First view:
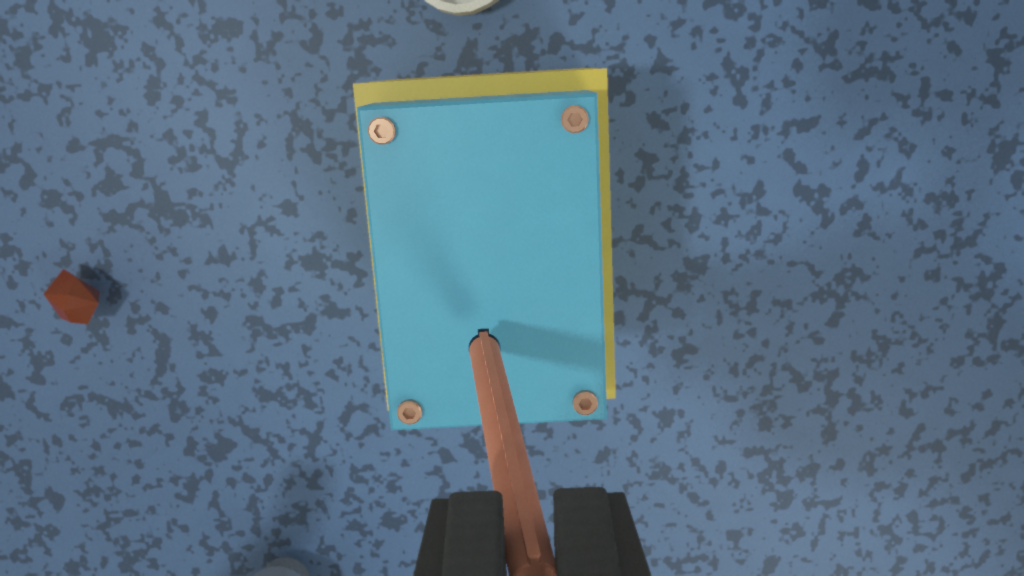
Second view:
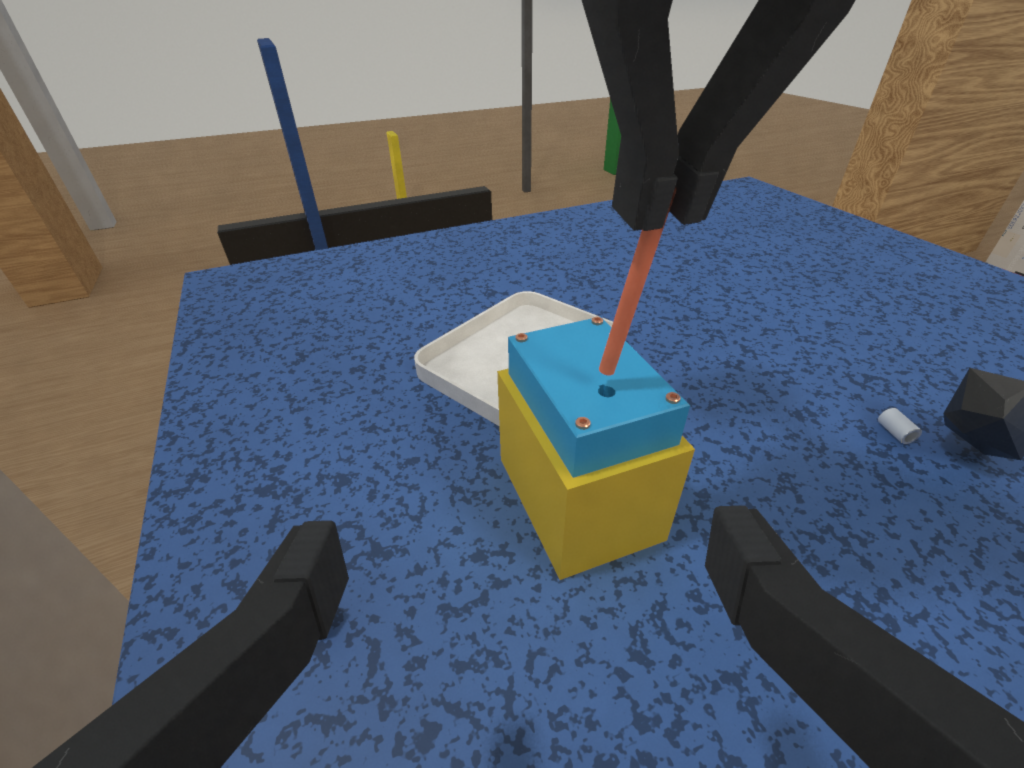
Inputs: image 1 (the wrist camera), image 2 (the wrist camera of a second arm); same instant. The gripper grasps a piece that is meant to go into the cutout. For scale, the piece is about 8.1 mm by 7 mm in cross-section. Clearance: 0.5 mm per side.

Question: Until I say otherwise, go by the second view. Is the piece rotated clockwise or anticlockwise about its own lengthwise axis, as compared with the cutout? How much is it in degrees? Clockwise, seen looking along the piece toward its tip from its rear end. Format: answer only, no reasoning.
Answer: clockwise, 1°
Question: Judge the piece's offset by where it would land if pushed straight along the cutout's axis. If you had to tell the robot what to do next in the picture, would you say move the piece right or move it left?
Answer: I'd say move it right.
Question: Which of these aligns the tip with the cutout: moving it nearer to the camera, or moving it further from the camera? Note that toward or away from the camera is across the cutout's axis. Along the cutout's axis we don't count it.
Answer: nearer
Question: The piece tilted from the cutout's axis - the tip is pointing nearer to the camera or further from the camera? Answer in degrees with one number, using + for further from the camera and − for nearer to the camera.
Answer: 0
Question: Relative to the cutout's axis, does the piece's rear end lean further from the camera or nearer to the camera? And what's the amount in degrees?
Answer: 0°
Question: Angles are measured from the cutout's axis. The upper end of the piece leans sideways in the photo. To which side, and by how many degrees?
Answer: Right, 8°
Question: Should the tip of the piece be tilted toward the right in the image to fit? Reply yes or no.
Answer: yes
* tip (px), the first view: (484, 349)
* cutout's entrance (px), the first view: (484, 348)
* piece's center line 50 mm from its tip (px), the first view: (509, 465)
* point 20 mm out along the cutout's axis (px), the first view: (481, 378)
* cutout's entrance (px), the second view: (606, 391)
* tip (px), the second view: (606, 370)
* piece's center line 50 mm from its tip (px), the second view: (639, 268)
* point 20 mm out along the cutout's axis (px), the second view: (611, 355)
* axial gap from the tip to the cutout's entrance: 9 mm
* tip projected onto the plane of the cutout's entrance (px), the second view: (604, 387)
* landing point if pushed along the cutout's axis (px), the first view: (485, 336)
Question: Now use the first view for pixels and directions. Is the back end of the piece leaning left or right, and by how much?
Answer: Right, 8°
